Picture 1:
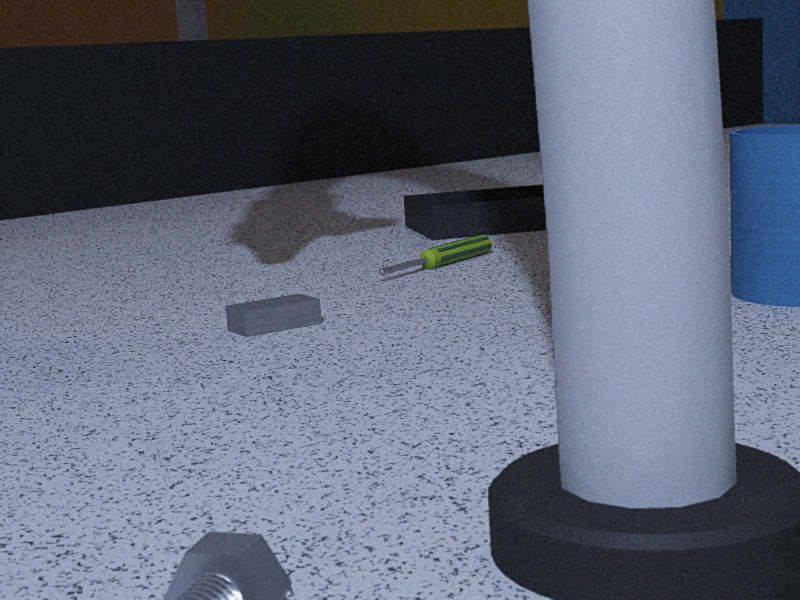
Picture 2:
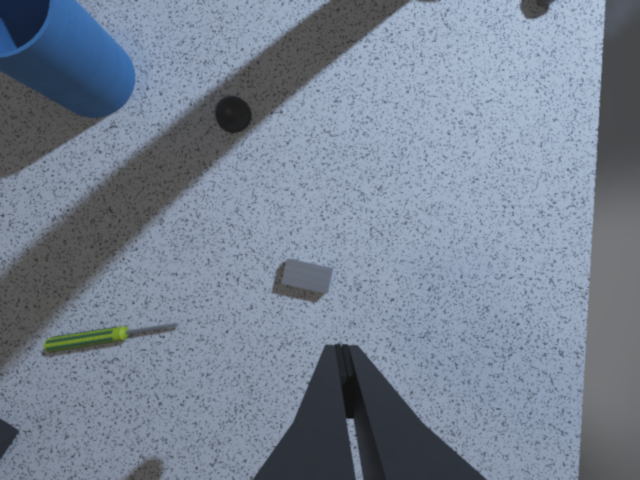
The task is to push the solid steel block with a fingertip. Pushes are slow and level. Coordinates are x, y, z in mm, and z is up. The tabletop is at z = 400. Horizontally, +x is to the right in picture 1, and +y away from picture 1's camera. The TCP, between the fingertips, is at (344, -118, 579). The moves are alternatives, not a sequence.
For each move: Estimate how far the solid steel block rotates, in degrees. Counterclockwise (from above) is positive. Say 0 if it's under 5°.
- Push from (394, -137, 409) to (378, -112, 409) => 38
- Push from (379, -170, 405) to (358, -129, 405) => -35
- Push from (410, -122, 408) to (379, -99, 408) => 55
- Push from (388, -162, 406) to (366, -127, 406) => -15
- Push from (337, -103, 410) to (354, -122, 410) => 27
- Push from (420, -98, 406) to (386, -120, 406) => -7
